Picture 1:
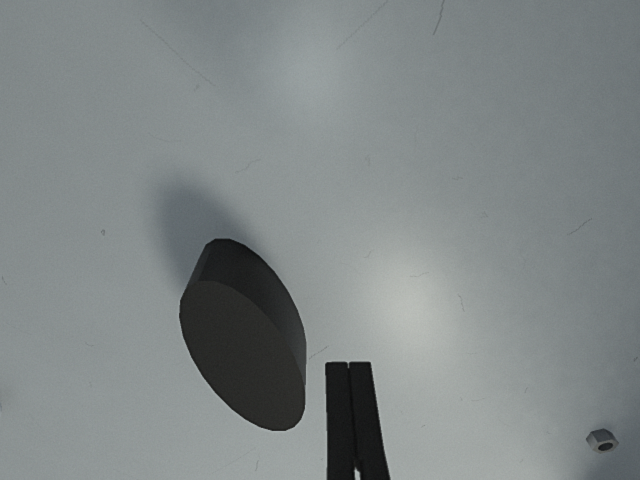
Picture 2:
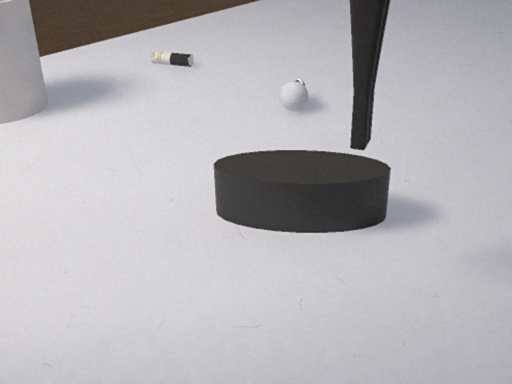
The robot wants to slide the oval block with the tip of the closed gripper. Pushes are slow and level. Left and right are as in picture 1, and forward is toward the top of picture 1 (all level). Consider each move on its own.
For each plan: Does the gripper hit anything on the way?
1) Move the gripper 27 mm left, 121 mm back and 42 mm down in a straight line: No
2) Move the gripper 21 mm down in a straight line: No
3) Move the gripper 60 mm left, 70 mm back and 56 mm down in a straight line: Yes
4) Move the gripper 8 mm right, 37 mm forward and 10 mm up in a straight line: No
